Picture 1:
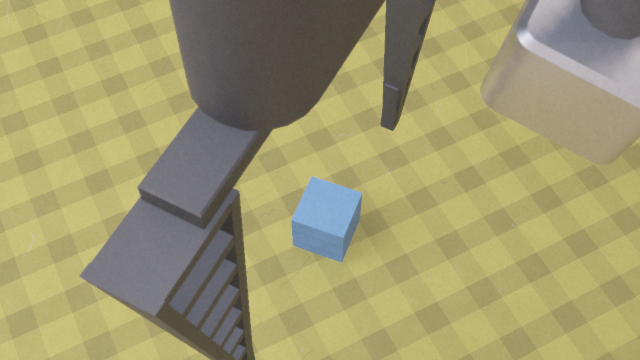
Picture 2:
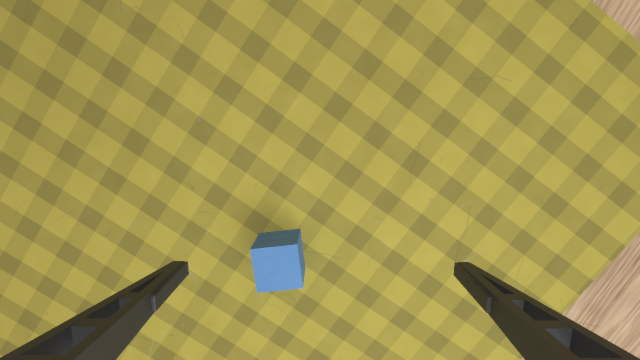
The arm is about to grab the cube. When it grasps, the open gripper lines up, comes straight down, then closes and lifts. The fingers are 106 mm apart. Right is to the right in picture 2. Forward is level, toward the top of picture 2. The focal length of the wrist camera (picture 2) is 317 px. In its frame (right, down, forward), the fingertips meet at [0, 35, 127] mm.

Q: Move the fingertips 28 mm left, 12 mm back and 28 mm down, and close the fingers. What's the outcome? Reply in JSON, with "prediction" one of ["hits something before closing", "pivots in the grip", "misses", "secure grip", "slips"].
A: {"prediction": "secure grip"}

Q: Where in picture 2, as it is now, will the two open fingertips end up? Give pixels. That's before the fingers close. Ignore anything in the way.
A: [156, 264] and [371, 265]
